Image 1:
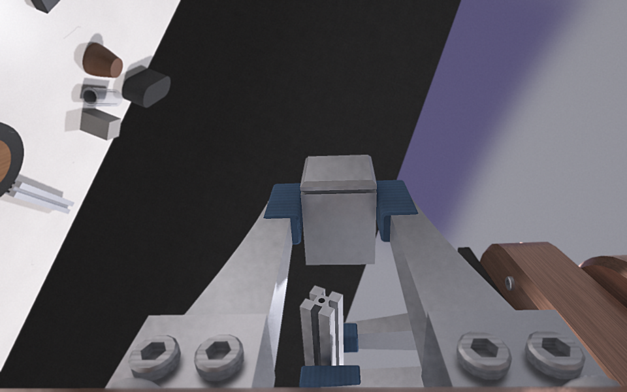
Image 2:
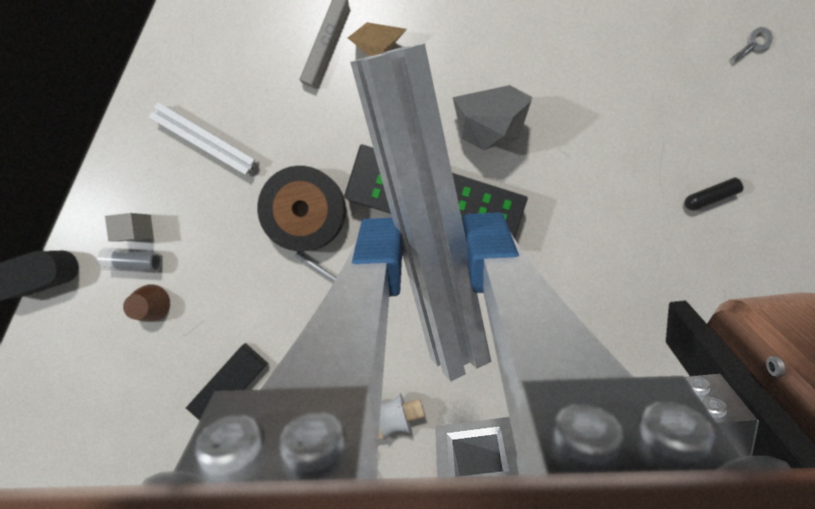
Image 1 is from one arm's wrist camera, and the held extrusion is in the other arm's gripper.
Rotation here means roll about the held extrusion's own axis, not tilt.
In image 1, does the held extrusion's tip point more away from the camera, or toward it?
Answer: Toward

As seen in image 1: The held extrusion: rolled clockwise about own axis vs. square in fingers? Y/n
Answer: Yes

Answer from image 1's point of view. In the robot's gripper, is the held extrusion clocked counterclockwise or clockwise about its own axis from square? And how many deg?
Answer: 24 degrees clockwise

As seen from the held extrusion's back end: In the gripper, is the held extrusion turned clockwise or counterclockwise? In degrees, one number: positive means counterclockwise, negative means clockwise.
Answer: 24
